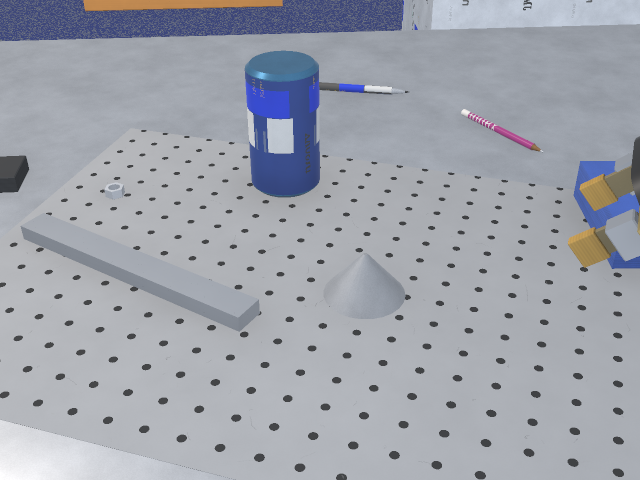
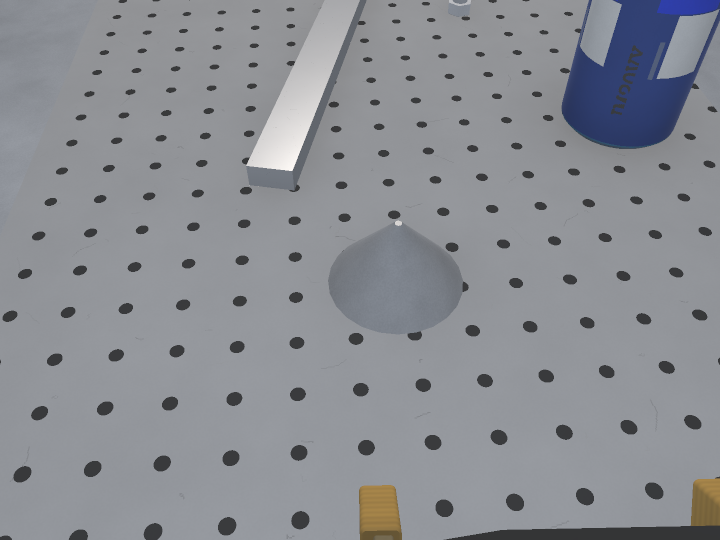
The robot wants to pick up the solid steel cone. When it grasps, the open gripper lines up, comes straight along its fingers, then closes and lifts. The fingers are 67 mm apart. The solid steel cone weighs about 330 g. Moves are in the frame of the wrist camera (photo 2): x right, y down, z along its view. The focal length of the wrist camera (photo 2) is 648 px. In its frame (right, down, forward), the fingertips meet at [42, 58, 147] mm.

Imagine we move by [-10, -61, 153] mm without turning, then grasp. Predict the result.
A finger hits the solid steel cone on the way in.
